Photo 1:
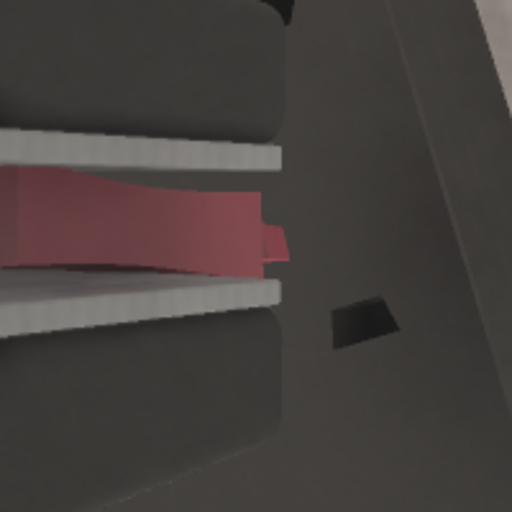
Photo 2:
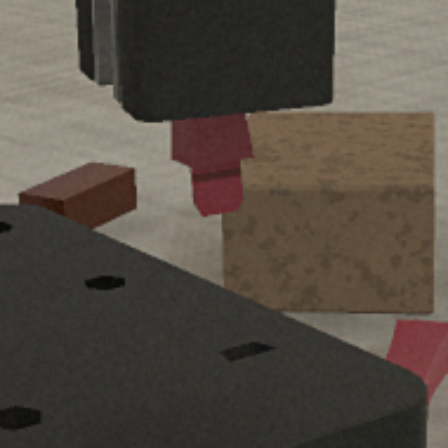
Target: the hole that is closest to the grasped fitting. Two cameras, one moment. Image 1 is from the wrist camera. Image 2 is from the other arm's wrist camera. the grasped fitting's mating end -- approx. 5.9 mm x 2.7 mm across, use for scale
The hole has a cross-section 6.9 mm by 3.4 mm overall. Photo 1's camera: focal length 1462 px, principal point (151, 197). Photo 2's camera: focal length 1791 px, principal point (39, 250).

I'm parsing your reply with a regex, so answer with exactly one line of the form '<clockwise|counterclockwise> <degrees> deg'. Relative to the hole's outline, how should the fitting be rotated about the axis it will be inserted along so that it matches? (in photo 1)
counterclockwise 13.1 deg
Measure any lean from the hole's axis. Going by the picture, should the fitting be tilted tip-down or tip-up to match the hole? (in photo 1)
tip-up
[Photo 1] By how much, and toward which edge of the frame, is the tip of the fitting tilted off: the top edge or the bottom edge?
5.3° toward the bottom edge
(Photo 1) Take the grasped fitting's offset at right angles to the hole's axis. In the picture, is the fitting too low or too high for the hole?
It's too high in the picture.
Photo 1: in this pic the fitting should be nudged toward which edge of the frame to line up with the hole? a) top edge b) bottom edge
b
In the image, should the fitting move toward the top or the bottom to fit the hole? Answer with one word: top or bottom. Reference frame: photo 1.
bottom
